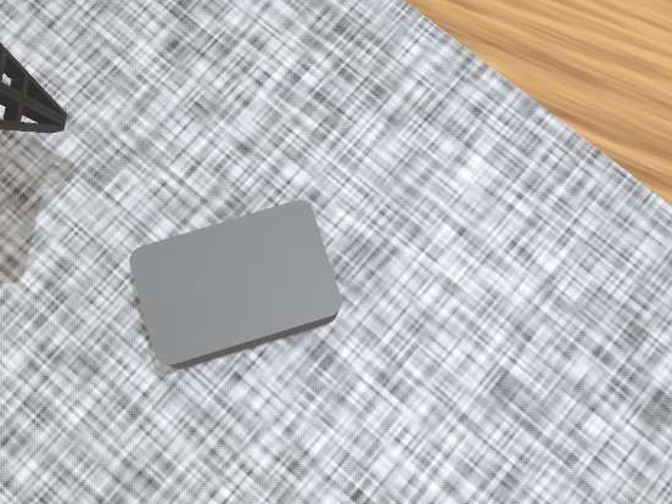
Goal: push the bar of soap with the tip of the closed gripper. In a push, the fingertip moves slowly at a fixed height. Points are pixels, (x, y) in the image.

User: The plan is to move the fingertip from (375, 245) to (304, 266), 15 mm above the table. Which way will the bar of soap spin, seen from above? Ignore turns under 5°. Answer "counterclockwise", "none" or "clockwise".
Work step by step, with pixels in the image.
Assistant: In the image, it goes mostly left.
The center of mass is at (237, 286).
The push's line passes through the center of mass.
Pushing left, through the center of mass, slides it with almost no turn.
Answer: none
